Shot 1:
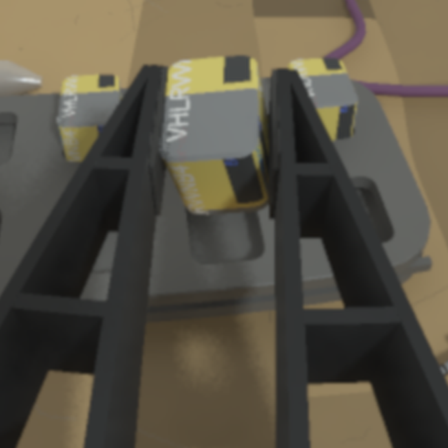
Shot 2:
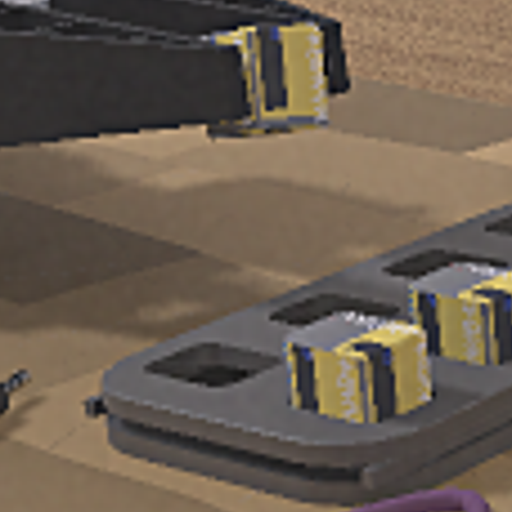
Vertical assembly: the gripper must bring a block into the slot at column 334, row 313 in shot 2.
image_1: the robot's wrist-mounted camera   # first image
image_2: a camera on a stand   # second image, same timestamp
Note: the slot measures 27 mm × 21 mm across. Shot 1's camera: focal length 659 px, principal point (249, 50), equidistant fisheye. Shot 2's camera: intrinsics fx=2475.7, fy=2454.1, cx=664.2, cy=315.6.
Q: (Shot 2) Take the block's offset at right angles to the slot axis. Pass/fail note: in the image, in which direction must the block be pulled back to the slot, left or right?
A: Right

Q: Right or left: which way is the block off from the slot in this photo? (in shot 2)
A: It's off to the left.

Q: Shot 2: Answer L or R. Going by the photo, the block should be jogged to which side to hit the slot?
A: R

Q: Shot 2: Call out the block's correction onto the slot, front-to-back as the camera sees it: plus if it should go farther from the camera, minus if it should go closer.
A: -12 mm

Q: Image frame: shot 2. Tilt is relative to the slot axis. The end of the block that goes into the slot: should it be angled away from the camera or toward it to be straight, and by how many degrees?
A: Away from the camera, 16°
